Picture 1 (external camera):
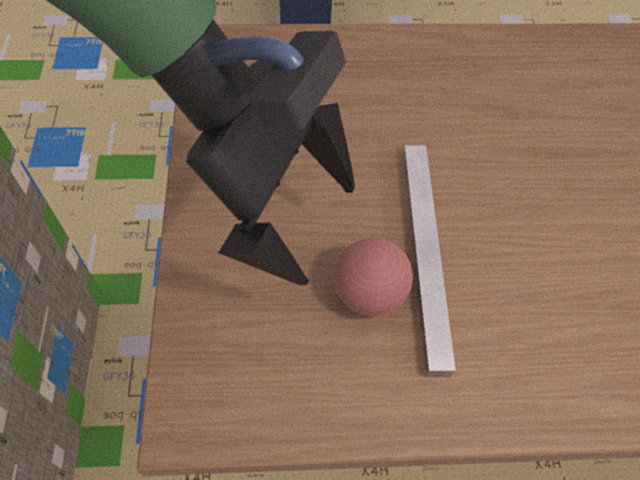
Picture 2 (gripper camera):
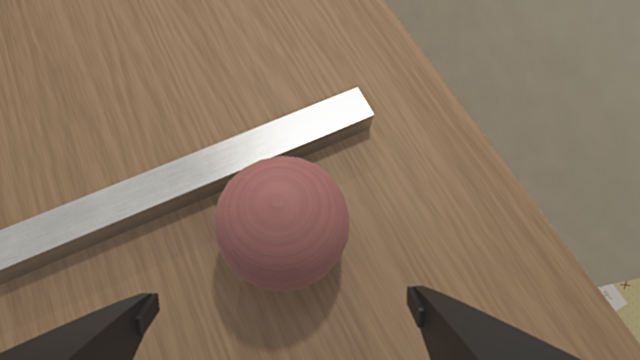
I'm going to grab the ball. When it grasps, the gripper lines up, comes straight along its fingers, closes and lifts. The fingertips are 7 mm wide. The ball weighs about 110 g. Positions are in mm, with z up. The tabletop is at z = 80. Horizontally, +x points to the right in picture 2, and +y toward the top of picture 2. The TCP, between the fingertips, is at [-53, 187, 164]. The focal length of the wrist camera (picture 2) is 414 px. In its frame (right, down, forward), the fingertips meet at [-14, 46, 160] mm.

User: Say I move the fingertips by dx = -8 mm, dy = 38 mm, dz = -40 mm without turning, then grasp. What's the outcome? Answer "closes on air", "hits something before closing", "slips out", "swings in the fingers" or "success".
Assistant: success
